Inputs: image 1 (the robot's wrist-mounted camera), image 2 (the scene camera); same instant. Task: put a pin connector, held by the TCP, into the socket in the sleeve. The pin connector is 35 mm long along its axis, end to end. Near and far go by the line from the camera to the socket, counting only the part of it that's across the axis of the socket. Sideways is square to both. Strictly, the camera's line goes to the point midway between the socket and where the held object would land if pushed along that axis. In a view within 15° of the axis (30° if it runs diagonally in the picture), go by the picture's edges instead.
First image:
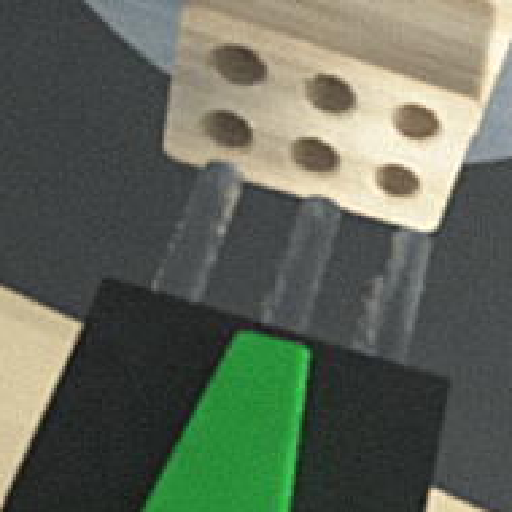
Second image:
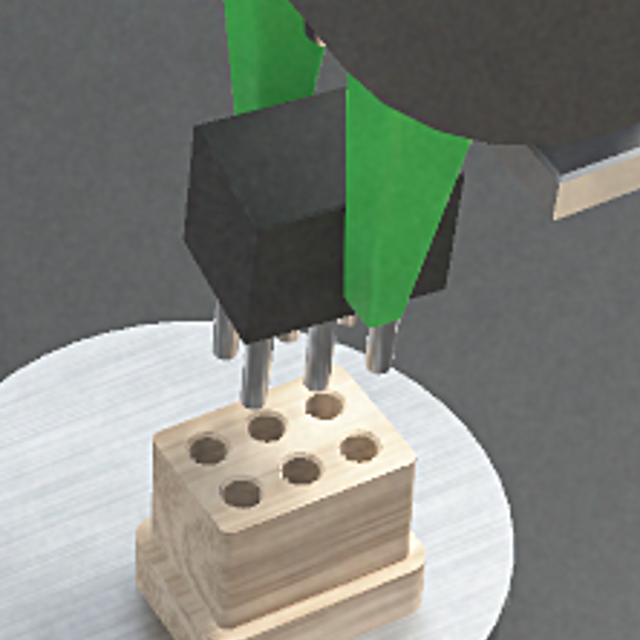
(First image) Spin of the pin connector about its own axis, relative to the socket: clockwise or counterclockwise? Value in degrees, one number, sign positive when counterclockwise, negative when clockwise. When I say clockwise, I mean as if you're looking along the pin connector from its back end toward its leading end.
-6
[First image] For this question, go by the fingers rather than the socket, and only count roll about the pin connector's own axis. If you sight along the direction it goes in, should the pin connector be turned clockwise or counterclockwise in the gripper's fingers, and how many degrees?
Counterclockwise, 6 degrees
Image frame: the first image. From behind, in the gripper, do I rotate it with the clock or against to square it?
against
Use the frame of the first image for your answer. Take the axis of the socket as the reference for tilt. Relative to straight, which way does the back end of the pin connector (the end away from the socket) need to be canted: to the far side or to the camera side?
Camera side
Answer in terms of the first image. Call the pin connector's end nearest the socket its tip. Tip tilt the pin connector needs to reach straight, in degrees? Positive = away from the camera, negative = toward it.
+6°
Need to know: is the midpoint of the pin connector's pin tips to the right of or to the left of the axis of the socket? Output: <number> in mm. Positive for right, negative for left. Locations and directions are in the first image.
2
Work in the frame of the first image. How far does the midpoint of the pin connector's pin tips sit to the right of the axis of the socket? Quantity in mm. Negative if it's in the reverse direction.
2
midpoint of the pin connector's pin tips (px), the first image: (309, 233)
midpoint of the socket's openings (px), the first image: (320, 129)
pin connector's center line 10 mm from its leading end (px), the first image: (281, 325)
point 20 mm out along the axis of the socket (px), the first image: (268, 279)
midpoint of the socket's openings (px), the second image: (283, 447)
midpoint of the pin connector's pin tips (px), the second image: (301, 357)
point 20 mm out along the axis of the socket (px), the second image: (288, 324)
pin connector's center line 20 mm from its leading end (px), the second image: (316, 239)
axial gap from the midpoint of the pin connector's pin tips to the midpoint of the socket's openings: 14 mm
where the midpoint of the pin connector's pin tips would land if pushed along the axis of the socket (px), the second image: (297, 440)
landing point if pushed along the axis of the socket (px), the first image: (341, 134)
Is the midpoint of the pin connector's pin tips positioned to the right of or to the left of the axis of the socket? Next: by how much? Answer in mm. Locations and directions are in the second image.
right, 2 mm
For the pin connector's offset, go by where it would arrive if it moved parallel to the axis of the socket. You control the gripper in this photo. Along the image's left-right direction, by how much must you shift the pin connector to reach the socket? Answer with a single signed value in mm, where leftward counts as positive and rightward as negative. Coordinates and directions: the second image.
+2 mm
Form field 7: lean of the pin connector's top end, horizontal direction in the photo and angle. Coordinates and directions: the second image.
Right, 3°
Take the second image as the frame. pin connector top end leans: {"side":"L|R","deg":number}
{"side":"R","deg":3}
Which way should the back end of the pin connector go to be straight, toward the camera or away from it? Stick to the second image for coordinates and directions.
Away from the camera, by 5°.
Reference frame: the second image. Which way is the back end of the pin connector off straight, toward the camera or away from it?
Toward the camera, by 5°.
